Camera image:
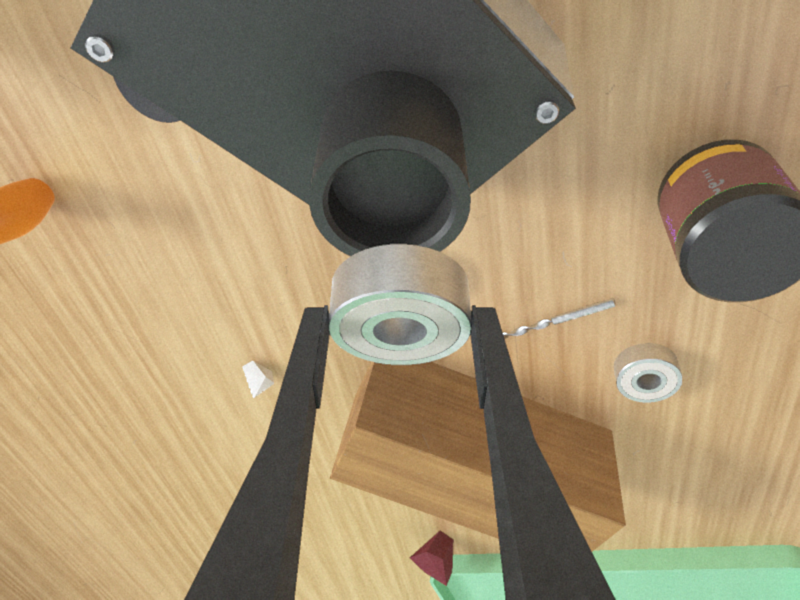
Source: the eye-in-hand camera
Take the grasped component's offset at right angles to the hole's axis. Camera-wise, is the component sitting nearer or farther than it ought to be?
farther
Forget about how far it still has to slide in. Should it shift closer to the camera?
Yes
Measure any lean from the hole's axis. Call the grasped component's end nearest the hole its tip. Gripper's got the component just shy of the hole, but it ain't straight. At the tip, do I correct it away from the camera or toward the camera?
Away
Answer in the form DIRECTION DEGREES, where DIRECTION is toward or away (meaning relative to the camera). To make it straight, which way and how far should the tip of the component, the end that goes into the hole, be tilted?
away 9
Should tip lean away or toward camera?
away
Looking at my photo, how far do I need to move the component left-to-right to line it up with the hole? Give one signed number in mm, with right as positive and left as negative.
-2.6 mm
